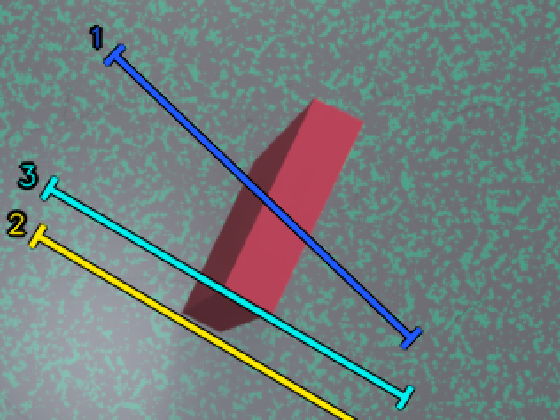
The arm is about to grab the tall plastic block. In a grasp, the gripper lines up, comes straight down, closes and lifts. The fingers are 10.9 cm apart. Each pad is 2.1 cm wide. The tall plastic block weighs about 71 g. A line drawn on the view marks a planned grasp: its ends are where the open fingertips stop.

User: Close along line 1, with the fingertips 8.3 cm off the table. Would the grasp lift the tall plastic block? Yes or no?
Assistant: Yes
